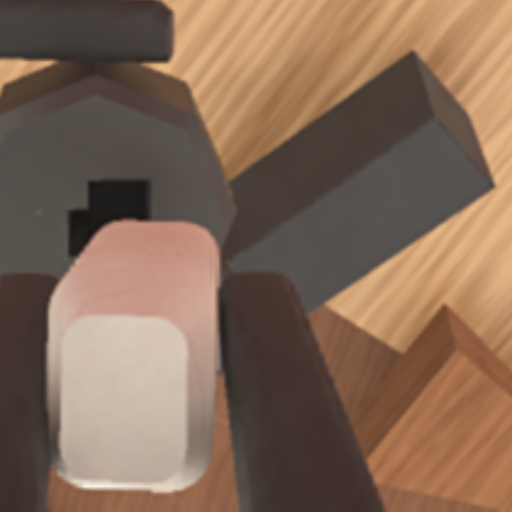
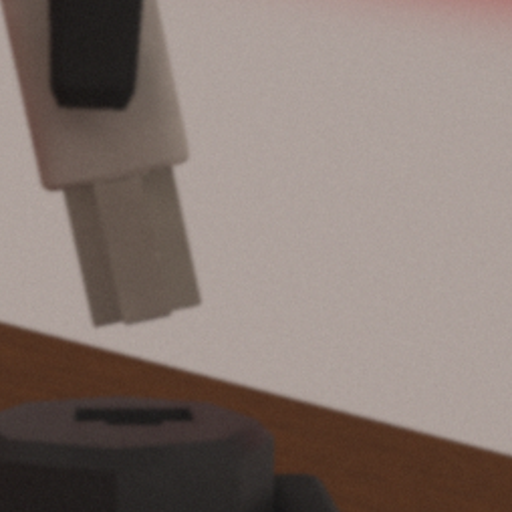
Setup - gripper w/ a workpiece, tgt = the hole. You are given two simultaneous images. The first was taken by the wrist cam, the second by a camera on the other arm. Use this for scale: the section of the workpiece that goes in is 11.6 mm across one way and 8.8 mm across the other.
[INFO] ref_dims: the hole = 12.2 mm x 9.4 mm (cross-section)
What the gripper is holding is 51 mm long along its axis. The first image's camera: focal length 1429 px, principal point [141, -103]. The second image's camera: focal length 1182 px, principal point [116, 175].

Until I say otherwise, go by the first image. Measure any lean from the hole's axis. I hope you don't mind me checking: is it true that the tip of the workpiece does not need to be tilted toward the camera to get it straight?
No

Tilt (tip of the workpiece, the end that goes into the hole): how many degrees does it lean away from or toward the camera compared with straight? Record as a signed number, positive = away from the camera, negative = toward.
13°

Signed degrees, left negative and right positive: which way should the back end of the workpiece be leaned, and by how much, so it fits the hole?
+5°

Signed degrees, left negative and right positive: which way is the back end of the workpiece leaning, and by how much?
-5°

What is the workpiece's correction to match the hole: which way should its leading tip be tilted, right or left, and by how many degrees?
Left, 5 degrees

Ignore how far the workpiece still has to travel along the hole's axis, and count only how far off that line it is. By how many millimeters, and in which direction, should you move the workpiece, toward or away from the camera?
2 mm toward the camera

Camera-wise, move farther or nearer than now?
Nearer

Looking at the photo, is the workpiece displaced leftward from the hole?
No
